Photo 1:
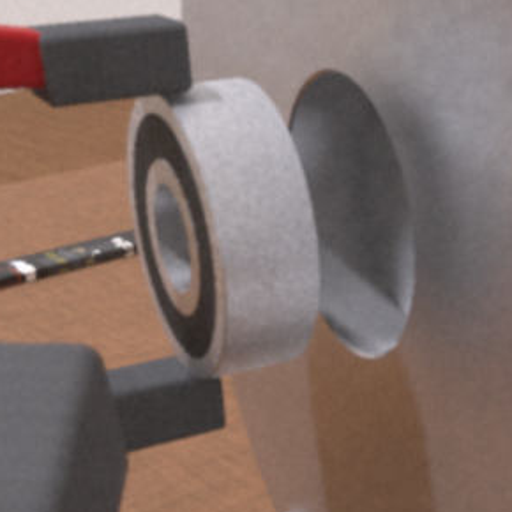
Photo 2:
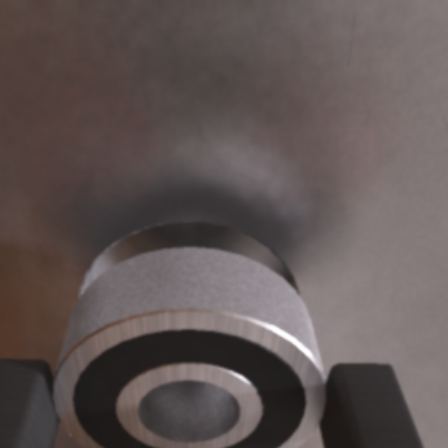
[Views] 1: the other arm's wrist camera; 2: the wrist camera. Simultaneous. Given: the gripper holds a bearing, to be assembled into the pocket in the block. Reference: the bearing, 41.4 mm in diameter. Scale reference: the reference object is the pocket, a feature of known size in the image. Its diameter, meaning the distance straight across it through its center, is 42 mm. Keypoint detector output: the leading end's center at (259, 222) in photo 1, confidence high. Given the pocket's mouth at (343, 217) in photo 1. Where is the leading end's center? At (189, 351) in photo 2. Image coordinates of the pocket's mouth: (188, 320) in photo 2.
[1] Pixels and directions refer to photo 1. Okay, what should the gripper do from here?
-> Shift the bearing 1.4 mm down in the image and 3.4 mm toward the camera. Then push it straight in.
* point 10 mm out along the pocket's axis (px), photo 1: (281, 228)
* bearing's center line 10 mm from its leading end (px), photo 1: (194, 234)
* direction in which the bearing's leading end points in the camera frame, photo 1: [0.89, -0.22, 0.41]
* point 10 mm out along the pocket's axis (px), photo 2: (188, 357)
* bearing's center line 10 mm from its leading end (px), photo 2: (189, 396)
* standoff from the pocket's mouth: 12.0 mm
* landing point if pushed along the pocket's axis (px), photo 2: (190, 306)
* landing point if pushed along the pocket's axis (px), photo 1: (332, 209)
